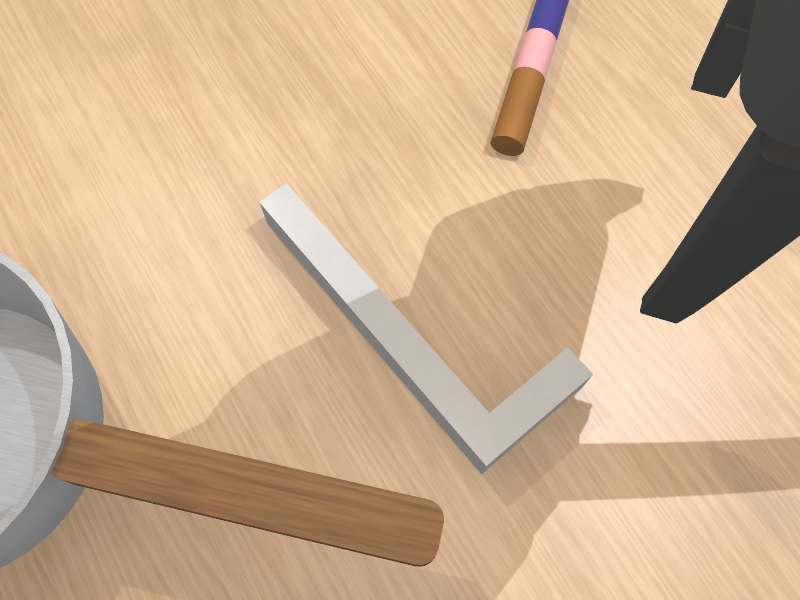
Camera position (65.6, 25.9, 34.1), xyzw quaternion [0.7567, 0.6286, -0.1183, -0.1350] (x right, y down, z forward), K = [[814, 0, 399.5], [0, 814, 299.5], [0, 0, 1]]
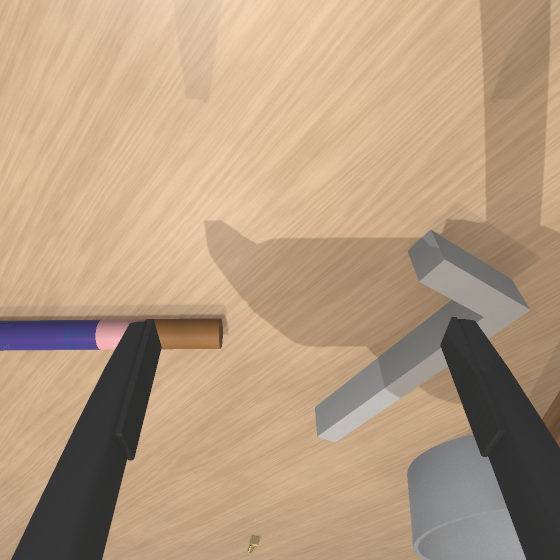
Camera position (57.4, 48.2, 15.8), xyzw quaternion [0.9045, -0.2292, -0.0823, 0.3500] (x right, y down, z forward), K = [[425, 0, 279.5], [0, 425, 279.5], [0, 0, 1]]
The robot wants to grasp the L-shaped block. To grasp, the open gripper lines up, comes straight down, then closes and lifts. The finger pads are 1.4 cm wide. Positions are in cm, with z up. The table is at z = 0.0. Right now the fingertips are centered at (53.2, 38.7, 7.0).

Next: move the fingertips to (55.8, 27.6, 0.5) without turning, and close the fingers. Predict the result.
It's held firmly, and lifts cleanly.

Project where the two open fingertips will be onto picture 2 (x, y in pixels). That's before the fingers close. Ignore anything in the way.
(343, 344) and (503, 343)

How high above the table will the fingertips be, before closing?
0.5 cm

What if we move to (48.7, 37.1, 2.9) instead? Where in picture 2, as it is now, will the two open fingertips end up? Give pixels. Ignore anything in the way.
(119, 317) and (324, 315)

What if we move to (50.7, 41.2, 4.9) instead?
(63, 266) and (334, 265)

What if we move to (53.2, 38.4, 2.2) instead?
(187, 247) and (411, 246)

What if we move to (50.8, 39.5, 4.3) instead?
(106, 287) and (352, 285)

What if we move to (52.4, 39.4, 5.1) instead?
(138, 289) and (400, 287)

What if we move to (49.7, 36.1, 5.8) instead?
(136, 378) and (363, 376)

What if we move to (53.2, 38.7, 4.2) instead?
(173, 275) and (422, 274)

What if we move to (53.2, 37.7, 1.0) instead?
(200, 242) and (410, 241)
